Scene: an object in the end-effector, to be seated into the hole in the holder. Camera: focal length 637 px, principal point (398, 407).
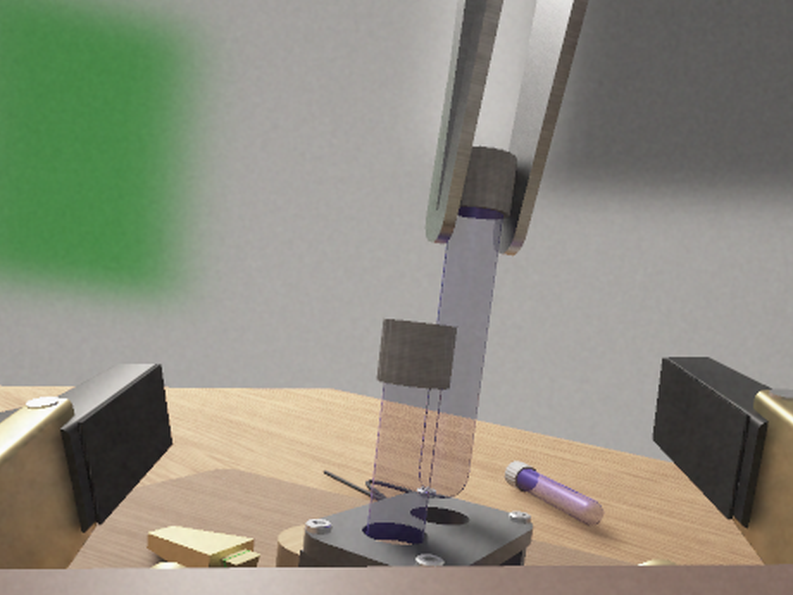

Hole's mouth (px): (439, 515)
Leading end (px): (440, 497)
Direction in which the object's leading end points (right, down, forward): [-0.12, 0.99, 0.12]

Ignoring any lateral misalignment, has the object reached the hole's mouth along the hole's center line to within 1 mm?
No
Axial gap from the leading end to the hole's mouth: 4.2 mm
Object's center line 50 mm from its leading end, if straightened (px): (463, 315)
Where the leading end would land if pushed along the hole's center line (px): (438, 511)

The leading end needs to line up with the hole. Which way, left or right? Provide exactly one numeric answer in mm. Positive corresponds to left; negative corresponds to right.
-0.4

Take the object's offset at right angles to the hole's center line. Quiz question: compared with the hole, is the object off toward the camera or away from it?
Away from it
